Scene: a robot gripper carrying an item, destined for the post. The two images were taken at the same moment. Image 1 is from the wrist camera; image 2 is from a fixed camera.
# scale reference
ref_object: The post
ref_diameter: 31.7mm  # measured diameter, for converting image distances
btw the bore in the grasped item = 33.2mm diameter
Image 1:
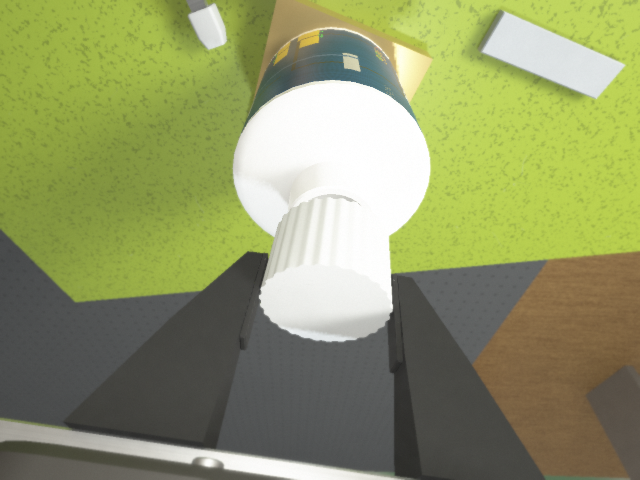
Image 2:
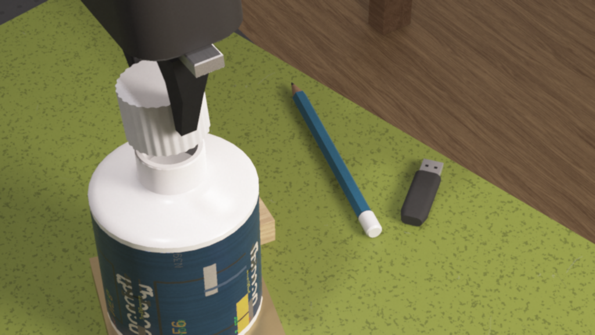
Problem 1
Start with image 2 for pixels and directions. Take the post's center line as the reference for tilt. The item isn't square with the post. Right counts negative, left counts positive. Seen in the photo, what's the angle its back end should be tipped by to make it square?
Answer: -4°

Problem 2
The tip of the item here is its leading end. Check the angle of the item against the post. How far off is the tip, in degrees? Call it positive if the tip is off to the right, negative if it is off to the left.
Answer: +4°

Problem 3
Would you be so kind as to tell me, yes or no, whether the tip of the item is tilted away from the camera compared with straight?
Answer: No

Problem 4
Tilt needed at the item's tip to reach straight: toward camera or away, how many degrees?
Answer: Away, 3°
